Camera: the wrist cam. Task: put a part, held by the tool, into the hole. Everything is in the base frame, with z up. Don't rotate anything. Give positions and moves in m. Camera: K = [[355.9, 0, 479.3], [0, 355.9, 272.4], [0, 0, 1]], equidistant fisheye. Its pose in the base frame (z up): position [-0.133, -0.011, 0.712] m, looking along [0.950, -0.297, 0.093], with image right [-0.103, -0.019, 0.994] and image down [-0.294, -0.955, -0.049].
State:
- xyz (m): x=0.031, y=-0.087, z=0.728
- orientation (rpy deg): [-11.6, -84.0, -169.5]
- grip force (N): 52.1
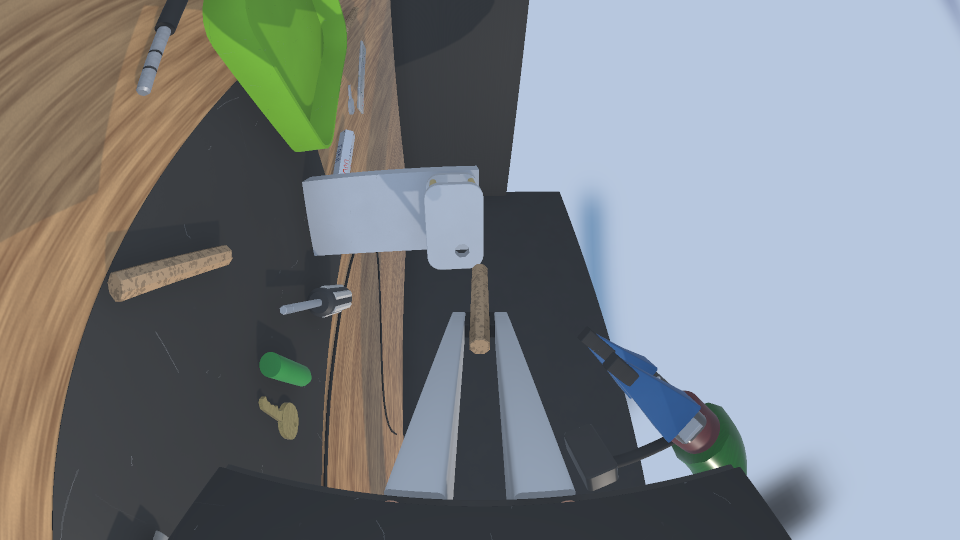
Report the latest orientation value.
[-11.6, -84.0, -169.5]
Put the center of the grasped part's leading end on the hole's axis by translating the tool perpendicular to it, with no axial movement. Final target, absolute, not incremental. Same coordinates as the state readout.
x=0.031, y=-0.086, z=0.719
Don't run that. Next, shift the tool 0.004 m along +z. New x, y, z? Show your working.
Now at x=0.031, y=-0.087, z=0.728
Move by x=0.000, y=0.000, z=0.004
x: 0.031 + 0.000 = 0.031
y: -0.087 + 0.000 = -0.087
z: 0.728 + 0.004 = 0.732
Final answer: x=0.031, y=-0.087, z=0.732
